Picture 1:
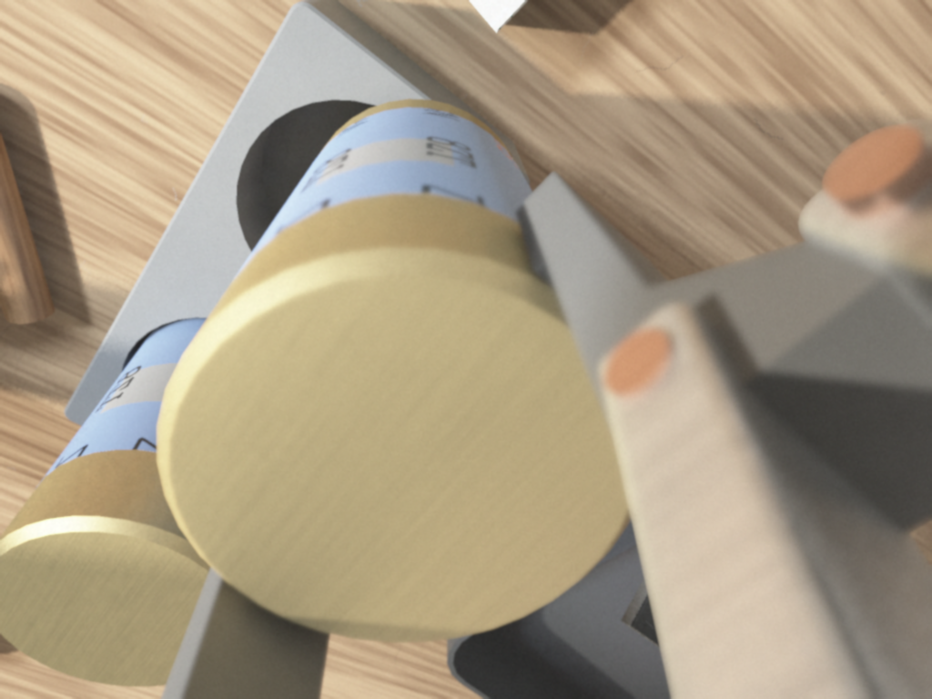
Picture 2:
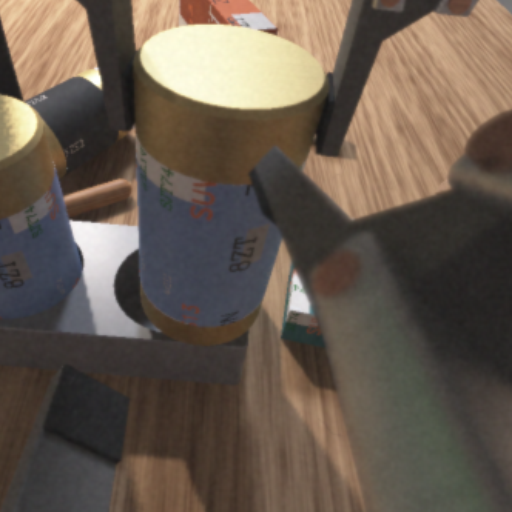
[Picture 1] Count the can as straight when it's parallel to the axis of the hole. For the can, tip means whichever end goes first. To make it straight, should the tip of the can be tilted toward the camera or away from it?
The tip should be tilted 3° toward the camera.

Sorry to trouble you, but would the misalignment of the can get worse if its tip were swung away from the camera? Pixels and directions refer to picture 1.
Yes

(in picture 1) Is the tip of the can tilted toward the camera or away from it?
away

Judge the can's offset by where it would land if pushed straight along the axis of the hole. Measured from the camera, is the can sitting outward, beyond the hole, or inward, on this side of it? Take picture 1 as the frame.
Inward

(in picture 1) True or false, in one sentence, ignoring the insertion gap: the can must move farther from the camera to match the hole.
True, it must move farther from the camera.

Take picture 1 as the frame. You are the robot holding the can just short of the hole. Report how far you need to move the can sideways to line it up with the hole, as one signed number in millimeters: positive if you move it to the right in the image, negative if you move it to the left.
-18 mm
